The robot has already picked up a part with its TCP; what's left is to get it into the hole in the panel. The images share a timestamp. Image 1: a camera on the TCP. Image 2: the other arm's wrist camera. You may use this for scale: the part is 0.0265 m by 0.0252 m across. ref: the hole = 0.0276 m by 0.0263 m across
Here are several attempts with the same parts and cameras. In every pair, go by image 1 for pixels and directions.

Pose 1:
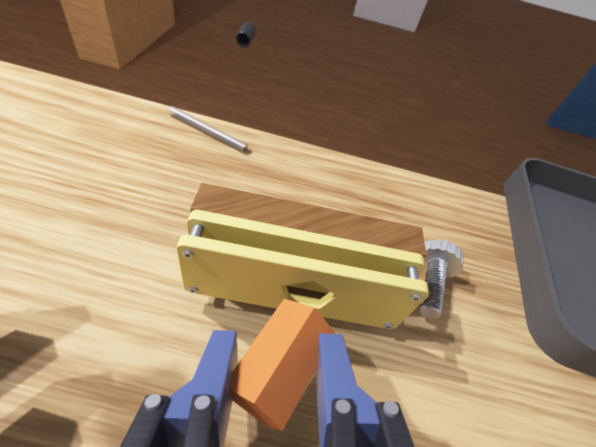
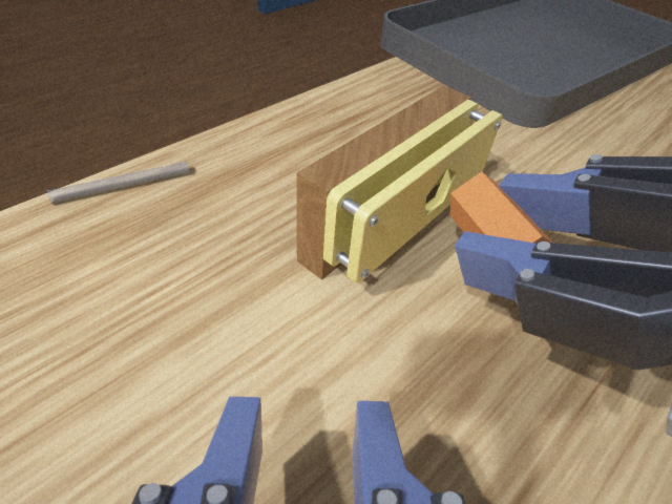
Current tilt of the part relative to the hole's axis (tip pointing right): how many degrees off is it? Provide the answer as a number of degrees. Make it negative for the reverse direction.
25

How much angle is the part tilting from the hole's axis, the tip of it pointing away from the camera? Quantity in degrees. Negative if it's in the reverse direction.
1

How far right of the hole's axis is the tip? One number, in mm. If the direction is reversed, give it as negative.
1
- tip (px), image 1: (307, 319)
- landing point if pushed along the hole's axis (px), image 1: (310, 287)

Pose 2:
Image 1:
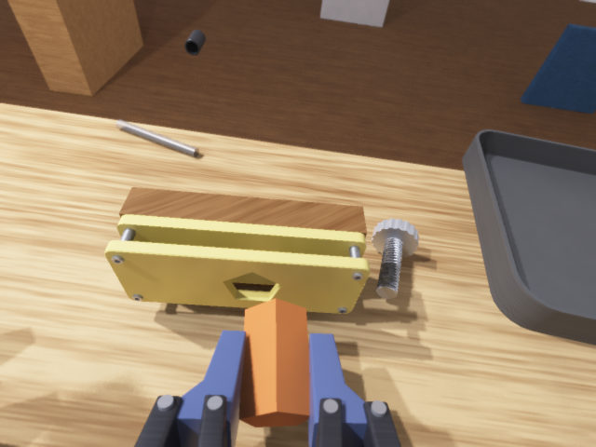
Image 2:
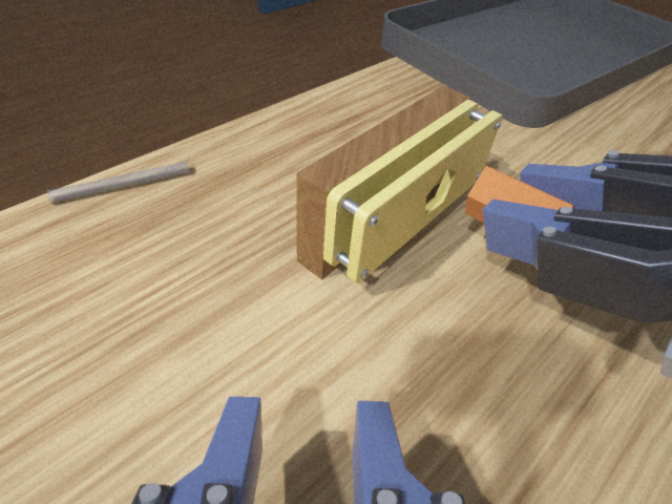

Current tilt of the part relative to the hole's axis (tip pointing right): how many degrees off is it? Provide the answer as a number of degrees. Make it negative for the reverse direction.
-4

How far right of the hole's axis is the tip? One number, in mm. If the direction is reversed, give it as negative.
12
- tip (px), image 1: (275, 313)
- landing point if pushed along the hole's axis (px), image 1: (277, 286)

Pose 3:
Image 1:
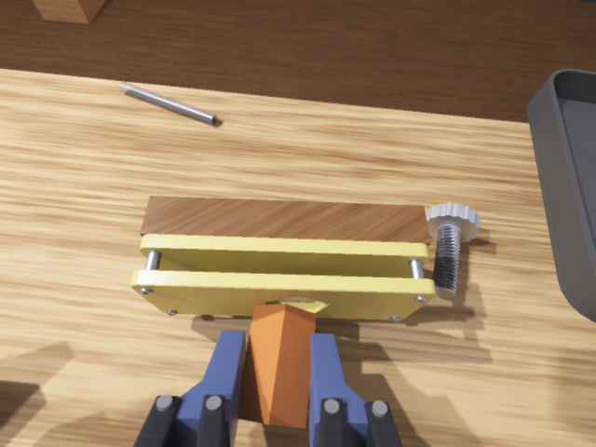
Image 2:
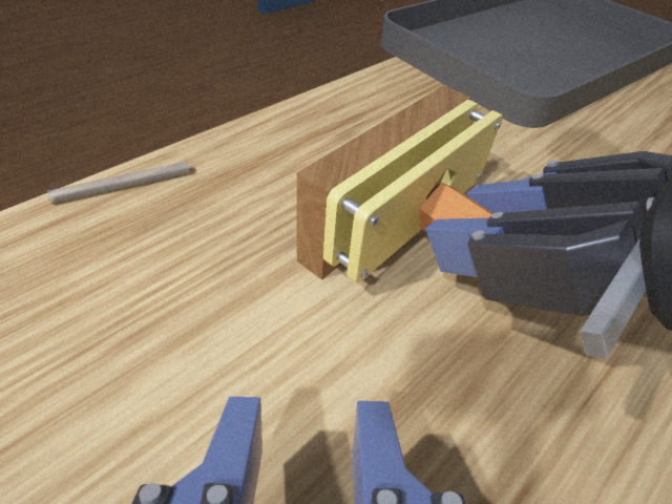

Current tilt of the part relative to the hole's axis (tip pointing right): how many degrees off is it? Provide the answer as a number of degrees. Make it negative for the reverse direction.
6

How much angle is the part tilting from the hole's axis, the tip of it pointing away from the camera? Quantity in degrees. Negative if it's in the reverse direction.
0

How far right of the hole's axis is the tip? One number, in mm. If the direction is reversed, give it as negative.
-5
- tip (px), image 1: (285, 312)
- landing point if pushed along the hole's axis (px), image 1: (285, 308)

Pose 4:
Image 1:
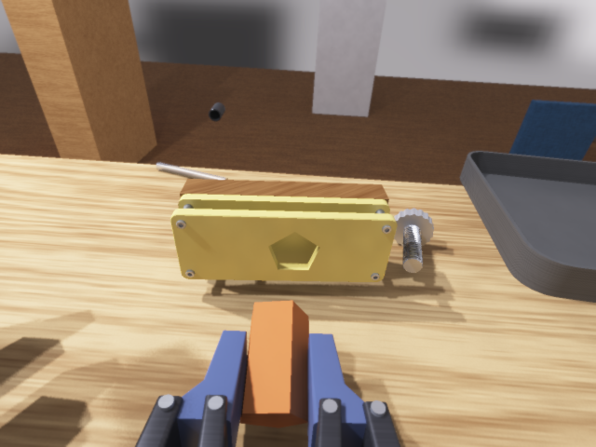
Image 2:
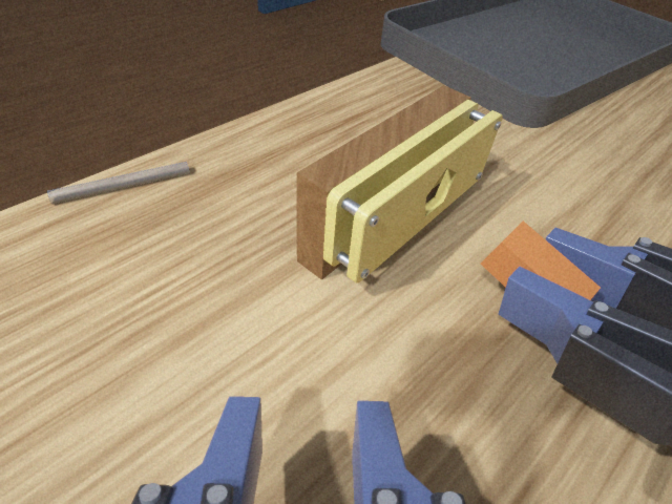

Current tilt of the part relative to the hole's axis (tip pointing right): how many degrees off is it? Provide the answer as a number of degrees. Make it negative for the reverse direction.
2

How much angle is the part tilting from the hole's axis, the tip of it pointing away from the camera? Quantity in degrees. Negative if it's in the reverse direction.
-14

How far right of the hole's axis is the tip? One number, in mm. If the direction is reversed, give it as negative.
-8
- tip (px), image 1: (278, 313)
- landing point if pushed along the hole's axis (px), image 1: (279, 256)
